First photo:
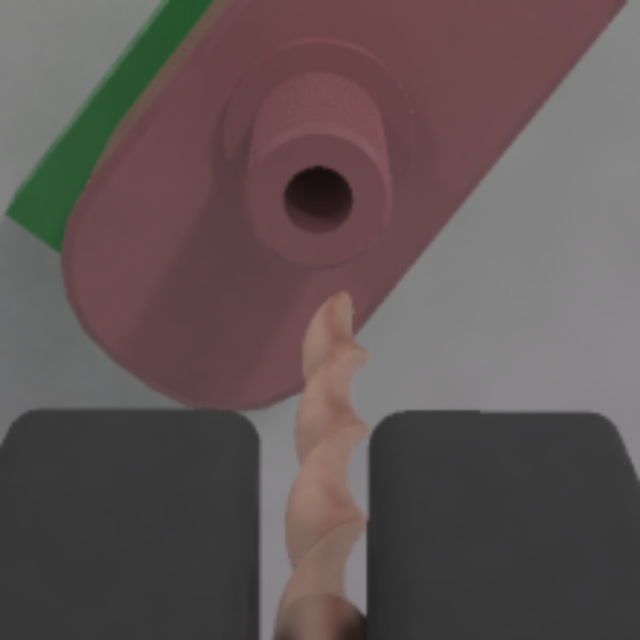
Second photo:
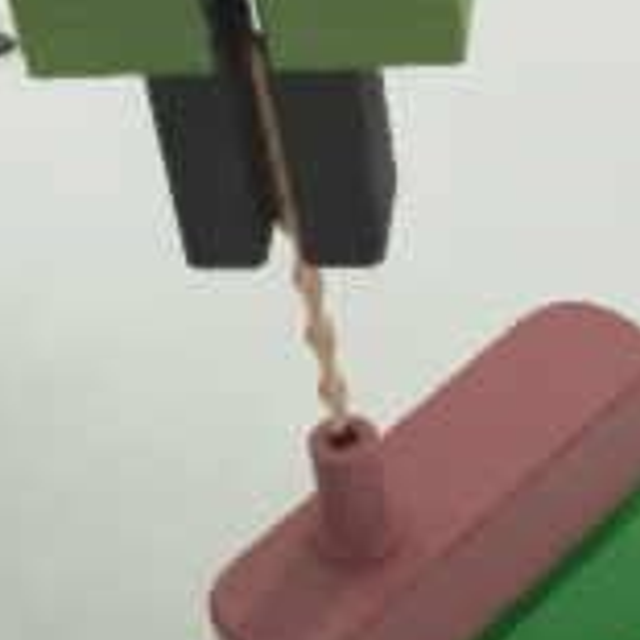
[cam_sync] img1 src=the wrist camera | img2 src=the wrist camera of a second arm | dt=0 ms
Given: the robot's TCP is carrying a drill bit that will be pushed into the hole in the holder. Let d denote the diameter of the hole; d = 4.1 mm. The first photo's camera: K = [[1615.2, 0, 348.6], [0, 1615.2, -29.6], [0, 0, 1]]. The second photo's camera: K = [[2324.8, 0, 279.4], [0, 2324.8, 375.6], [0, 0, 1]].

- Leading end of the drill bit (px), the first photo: (337, 320)
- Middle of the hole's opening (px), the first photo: (318, 200)
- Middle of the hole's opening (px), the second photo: (342, 437)
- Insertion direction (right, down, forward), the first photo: [-0.02, -0.15, 0.99]

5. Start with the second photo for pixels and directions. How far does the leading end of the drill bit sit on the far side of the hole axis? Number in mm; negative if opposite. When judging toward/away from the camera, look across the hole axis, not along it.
-4.8
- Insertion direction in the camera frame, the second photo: [0.15, 0.71, 0.69]
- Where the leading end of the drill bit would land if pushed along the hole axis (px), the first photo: (336, 276)
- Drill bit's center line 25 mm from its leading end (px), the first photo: (325, 556)
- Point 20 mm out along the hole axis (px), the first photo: (317, 327)
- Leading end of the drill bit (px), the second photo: (339, 424)

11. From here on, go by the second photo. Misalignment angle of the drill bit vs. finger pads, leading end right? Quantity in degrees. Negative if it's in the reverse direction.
2

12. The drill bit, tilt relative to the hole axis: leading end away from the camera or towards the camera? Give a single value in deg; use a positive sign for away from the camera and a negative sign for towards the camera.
0
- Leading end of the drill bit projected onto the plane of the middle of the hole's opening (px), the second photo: (347, 465)

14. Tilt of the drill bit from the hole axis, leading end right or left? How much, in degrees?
Right, 2 degrees

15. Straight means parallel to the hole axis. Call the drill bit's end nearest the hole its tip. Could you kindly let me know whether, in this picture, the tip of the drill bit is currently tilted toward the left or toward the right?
The tip is tilted toward the right.
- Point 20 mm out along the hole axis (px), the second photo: (320, 315)

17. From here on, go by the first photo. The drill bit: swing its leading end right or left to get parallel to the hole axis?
Left

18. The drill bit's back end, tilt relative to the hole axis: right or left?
Left
